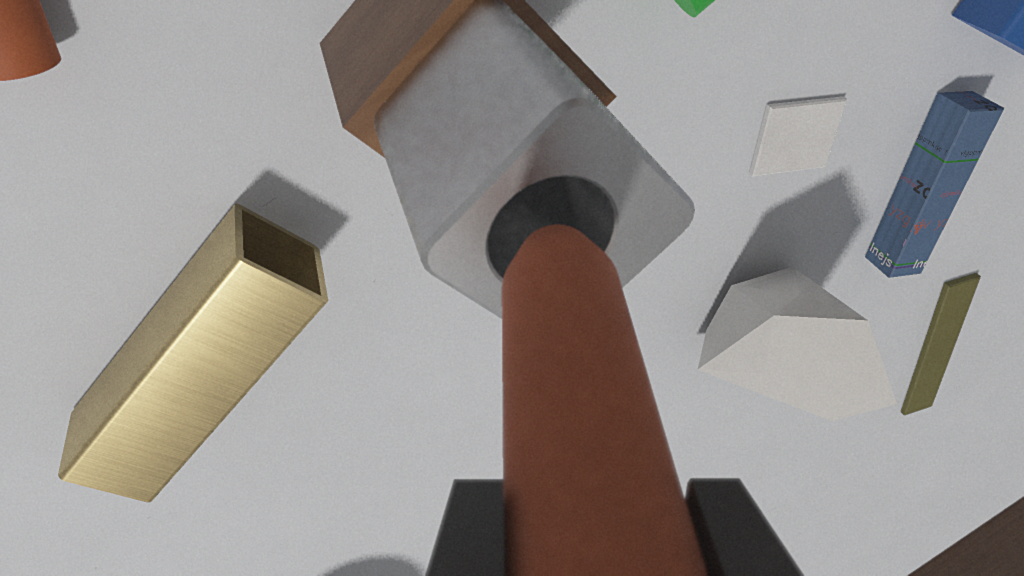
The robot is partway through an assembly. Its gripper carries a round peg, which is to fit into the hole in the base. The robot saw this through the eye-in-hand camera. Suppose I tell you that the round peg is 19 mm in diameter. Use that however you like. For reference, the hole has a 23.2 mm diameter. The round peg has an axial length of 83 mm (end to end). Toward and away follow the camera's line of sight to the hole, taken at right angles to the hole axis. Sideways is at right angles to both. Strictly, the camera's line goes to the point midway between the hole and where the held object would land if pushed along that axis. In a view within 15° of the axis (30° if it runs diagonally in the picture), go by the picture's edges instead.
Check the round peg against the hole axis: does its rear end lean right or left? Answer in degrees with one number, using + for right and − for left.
-10

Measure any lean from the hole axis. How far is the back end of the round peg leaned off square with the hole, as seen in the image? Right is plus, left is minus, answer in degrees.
-10°

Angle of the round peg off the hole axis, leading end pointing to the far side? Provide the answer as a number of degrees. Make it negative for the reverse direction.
+16

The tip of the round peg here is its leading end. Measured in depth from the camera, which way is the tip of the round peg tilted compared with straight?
Away from the camera

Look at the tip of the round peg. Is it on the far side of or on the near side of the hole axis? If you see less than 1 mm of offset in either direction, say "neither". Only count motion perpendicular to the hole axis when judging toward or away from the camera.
far side

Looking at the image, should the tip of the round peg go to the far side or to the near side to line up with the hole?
near side

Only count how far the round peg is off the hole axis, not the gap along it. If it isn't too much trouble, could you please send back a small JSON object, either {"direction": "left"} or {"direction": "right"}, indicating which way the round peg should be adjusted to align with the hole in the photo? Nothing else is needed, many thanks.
{"direction": "right"}

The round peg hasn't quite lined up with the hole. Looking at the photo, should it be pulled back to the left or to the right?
It should be pulled back to the right.

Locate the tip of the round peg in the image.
(556,258)

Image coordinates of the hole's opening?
(553,237)

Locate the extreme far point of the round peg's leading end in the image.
(571,287)

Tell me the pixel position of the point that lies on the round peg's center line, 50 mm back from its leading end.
(585,455)

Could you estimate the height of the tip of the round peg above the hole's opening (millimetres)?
2.2 mm

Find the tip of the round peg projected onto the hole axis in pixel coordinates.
(557,244)

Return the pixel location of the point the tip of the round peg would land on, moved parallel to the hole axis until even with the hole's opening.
(551,251)
